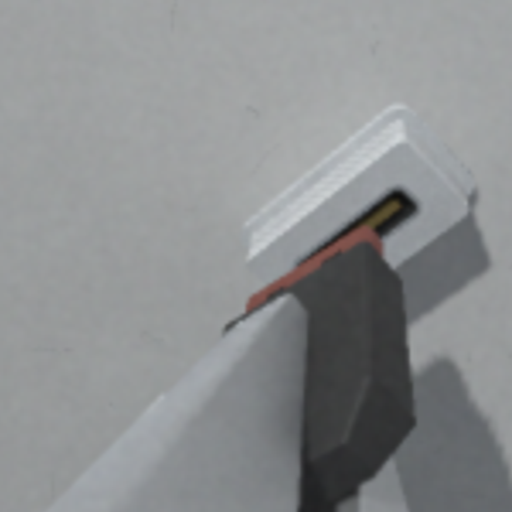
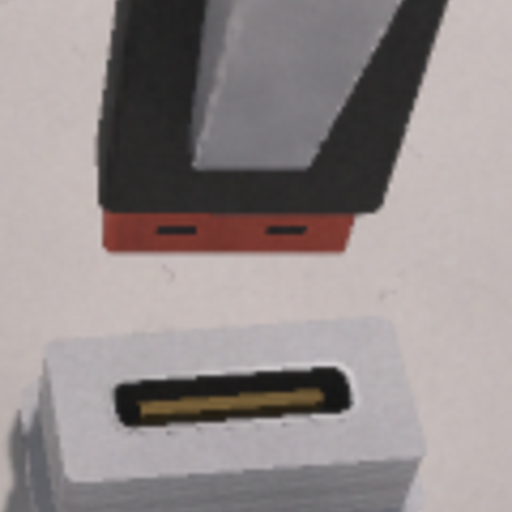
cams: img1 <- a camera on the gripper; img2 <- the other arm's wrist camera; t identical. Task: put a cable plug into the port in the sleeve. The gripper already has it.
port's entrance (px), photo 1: (356, 238)
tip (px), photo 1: (314, 273)
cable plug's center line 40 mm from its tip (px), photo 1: (300, 480)
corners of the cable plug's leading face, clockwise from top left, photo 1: (243, 299), (367, 222), (386, 245), (264, 321)
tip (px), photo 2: (223, 235)
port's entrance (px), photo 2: (232, 397)
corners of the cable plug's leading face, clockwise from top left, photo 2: (100, 215), (342, 216), (347, 256), (102, 255)
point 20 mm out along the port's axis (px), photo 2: (267, 263)
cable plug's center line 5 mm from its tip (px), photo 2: (231, 199)
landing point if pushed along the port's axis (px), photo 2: (198, 343)
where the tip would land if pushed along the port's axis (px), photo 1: (318, 218)

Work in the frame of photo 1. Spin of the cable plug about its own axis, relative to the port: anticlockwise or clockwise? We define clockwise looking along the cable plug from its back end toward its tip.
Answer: clockwise

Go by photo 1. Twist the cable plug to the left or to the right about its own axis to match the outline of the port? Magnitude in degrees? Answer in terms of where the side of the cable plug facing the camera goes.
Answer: left, 6 deg

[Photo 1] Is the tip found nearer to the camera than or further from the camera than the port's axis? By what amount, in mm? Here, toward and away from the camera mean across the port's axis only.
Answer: nearer, 3.6 mm

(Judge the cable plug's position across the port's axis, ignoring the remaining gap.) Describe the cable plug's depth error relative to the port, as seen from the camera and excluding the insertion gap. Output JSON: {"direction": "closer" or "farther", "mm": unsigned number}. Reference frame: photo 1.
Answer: {"direction": "closer", "mm": 3.6}

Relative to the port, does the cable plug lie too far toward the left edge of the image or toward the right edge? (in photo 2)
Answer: It lies too far toward the left edge.

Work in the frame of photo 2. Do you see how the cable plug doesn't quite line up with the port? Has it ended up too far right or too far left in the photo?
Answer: It's ended up too far left.
